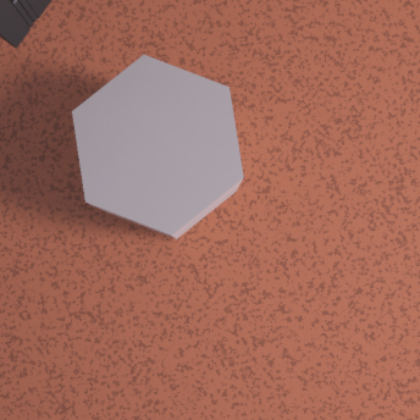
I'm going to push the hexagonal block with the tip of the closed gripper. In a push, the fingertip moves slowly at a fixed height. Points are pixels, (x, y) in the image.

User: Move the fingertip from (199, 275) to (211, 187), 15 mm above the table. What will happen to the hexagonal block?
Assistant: It slides, and turns counterclockwise by about 25° (seen from above).
